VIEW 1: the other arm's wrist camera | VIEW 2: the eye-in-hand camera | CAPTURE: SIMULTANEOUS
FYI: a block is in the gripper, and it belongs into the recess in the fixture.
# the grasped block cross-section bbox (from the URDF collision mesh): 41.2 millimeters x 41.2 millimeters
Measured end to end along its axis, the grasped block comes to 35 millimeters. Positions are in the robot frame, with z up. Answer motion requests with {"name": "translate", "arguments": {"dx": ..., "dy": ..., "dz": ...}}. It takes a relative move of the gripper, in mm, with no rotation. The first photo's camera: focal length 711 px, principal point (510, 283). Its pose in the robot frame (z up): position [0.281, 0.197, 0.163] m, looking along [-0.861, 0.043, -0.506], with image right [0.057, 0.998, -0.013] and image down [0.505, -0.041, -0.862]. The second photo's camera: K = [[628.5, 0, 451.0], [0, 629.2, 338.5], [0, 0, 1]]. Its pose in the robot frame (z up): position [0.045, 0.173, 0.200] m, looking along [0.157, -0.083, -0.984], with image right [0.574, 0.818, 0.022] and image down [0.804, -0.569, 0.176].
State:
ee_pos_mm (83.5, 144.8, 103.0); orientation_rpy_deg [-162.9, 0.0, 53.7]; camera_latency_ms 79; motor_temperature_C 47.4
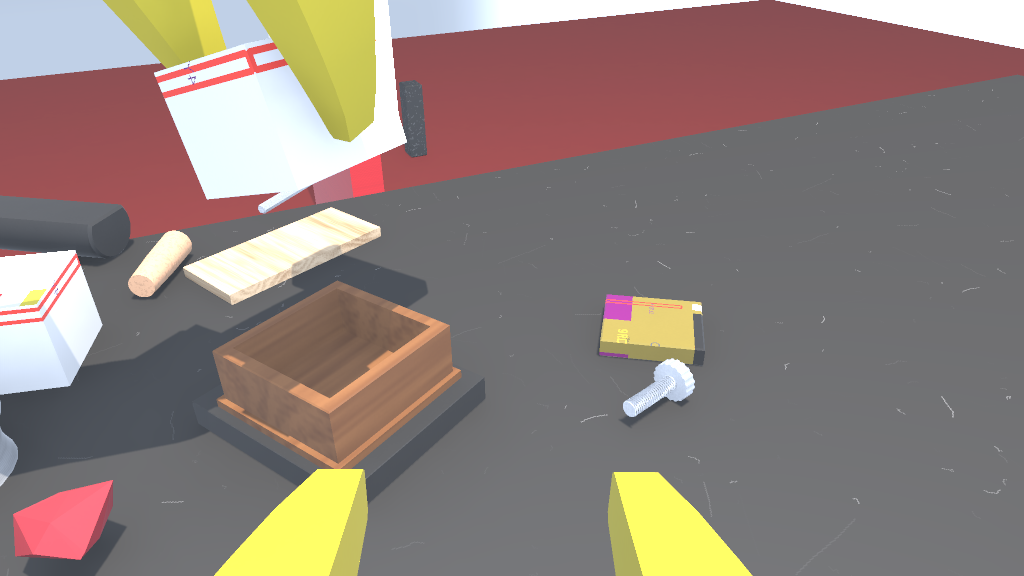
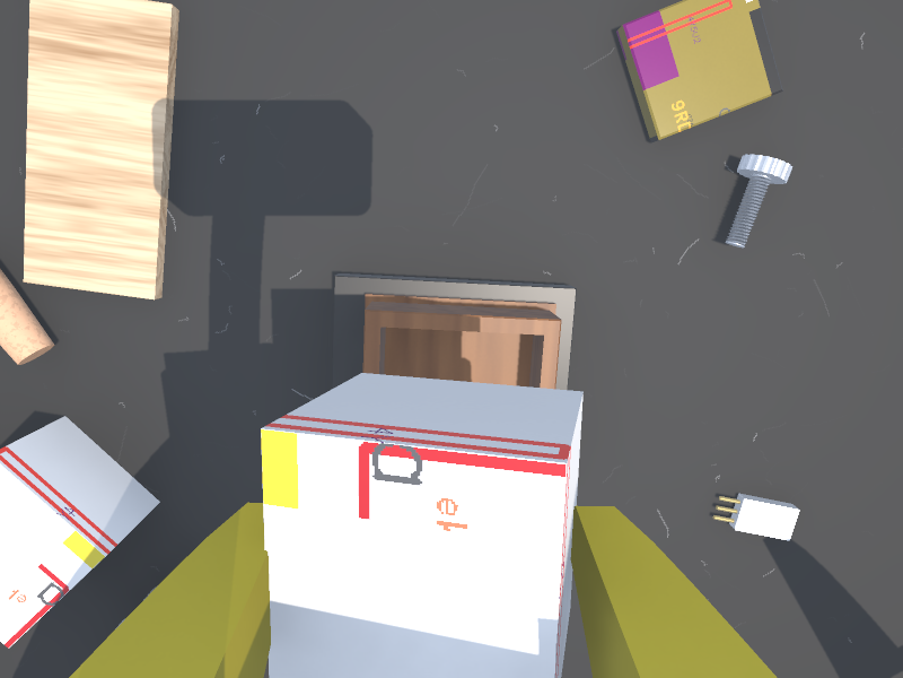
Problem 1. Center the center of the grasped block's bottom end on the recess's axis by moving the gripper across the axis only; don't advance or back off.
{"name": "translate", "arguments": {"dx": 1.6, "dy": -0.4, "dz": 0.0}}
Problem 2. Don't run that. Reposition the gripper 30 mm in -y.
{"name": "translate", "arguments": {"dx": 0.0, "dy": -30.0, "dz": 0.0}}
